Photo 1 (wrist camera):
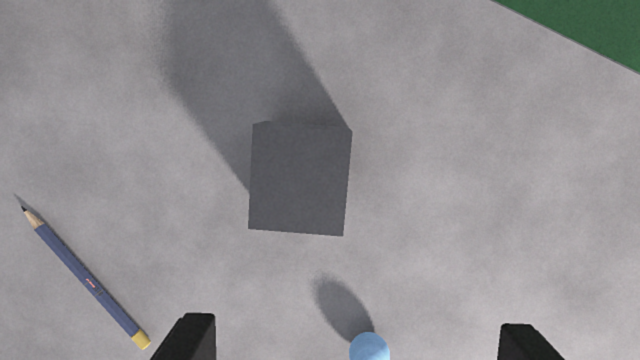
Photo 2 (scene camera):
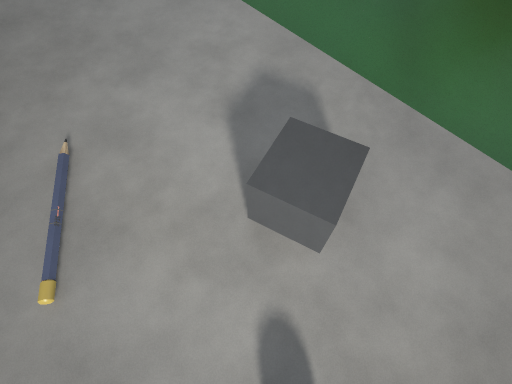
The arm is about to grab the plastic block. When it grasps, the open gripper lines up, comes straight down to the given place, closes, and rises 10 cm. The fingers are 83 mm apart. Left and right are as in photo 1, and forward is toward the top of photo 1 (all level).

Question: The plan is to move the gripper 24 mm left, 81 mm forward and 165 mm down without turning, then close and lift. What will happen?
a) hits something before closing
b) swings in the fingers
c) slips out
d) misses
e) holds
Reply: d

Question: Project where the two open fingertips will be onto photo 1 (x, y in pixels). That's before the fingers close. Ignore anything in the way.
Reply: (243, 92) and (367, 95)

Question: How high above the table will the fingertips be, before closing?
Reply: 17 mm

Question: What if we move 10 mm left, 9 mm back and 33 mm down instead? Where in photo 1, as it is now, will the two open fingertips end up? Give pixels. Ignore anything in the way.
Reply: (215, 318) and (432, 326)

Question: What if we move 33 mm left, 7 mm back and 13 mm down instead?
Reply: (129, 345) and (377, 354)
